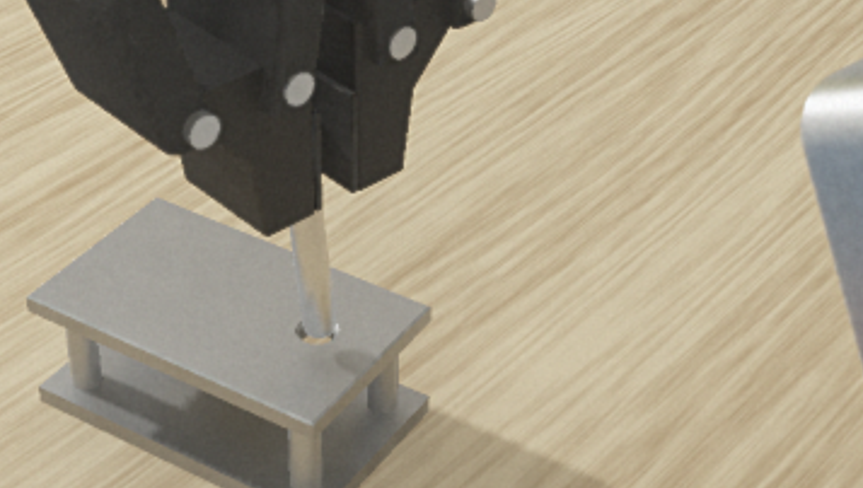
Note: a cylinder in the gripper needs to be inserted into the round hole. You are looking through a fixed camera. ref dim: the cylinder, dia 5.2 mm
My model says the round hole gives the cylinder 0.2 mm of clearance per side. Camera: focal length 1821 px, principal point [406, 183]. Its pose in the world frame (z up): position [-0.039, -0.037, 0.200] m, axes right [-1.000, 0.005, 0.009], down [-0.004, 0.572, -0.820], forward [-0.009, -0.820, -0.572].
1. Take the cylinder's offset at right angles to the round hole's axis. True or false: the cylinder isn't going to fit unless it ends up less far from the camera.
False
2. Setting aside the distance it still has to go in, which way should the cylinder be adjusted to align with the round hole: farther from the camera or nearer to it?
Farther
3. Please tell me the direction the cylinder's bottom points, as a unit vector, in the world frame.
[-0.08, 0.01, -1.00]
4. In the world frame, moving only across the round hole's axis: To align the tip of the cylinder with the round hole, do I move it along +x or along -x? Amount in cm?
+x, 0.1 cm
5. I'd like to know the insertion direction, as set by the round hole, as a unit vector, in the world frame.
[0.00, 0.00, -1.00]
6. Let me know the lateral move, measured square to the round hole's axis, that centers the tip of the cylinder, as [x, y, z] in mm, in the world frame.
[0.7, -4.0, 0.0]
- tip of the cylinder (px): [320, 334]
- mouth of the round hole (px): [317, 330]
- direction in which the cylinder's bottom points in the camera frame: [0.07, 0.82, 0.56]
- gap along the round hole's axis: 0.2 cm
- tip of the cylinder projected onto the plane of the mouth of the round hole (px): [321, 347]
